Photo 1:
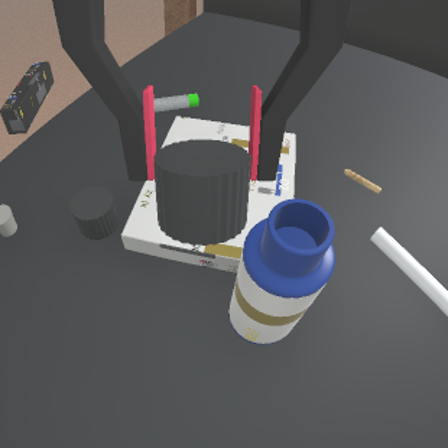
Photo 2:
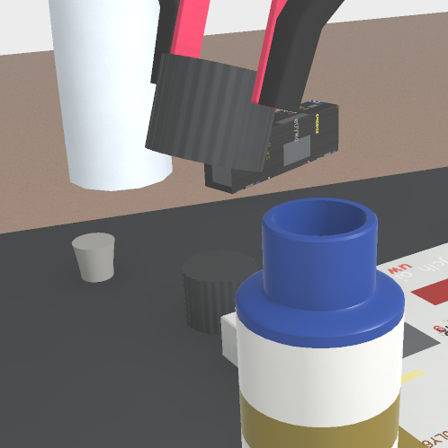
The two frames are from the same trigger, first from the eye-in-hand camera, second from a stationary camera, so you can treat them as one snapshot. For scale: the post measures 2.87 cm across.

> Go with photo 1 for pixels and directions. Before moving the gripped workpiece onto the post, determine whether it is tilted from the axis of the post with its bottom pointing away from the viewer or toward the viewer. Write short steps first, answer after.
Bottom at (202, 218)
20 mm back along its center line: (202, 169)
If it were straight, that would be at (203, 182)
The difference has a component of 14.7 px away from the viewer
At about 2.22 px/mm, that's 14.7 / 2.22 = 6.6 mm
Its upper end leans asin(6.6 / 20) = 19° that way, so its bottom points toward the viewer
Answer: Toward
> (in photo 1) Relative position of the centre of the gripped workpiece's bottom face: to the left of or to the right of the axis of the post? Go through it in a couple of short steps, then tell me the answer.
Bottom at (202, 218), post at (302, 224)
Gap along the axis ≈ 7.2 mm
Pushed straight on, it lands at (202, 229)
Its miss has a component of 97.1 px to the left
Scale that way ≈ 2.53 px/mm
Offset = 97.1 / 2.53 = 38.4 mm
Answer: Left
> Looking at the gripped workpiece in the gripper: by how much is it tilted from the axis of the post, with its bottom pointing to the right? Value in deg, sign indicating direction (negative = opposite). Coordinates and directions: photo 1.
6
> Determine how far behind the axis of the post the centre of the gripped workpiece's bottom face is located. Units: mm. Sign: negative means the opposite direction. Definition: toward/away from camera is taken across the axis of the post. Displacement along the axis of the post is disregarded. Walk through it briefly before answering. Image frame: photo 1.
Photo 1: bottom at (202, 218), post at (302, 224)
Photo 2: bottom at (203, 159), post at (319, 217)
Let g be the gap along the axis, d the offset away from photo 1's camera, and s the offset to the right in photo 1
s ≈ -38.4 mm
In photo 1 it looks -11.9 mm out along the axis: 0.63 g + 0.76 d + 0.17 s = -11.9
In photo 2 it looks 16.1 mm out along the axis: 0.93 g + 0.2 d - 0.31 s = 16.1
Solving: g = 7.3 mm, d = -13.2 mm
Answer: -13.2
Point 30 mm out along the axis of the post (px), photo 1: (322, 173)
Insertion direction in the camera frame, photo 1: [-0.01, 0.73, 0.69]
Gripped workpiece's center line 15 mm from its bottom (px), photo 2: (214, 104)
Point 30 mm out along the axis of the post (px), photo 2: (319, 97)
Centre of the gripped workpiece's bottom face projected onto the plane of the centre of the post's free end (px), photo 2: (205, 183)
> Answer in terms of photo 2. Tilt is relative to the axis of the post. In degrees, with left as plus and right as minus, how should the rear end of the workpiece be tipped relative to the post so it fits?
+14°
